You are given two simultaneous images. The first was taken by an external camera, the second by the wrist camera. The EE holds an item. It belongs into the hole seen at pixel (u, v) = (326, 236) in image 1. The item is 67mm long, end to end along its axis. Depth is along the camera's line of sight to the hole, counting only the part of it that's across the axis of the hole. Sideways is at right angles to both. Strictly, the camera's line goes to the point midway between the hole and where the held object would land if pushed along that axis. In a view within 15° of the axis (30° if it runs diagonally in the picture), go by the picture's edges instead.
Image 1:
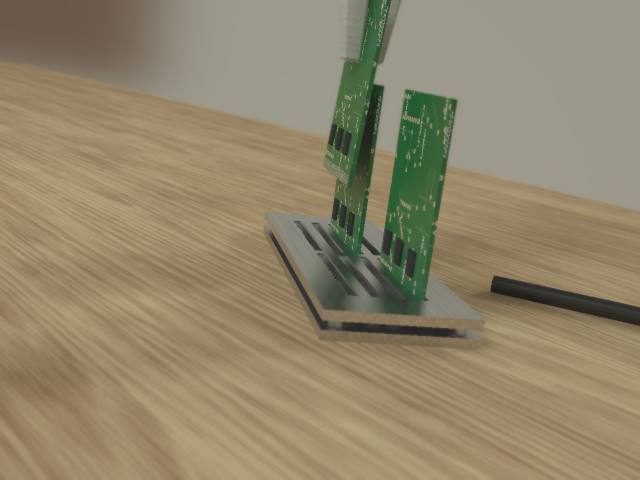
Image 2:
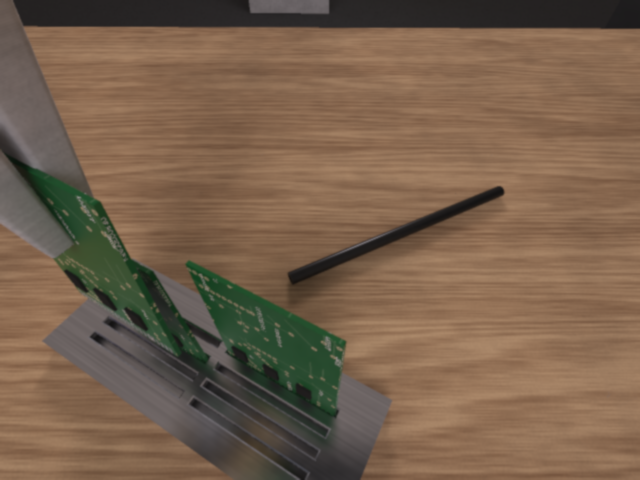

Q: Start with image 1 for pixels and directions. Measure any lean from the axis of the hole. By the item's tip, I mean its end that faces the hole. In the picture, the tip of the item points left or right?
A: left

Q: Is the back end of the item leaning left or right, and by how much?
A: Right, 4.1°

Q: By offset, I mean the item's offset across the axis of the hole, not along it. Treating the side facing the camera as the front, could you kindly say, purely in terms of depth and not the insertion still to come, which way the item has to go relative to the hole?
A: Toward the back

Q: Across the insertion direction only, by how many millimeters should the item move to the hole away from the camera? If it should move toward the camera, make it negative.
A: +3 mm

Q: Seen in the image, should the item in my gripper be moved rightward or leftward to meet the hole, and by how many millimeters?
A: Leftward, 1 mm

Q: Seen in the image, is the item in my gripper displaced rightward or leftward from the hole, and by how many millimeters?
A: Rightward, 1 mm

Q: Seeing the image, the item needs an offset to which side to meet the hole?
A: The left
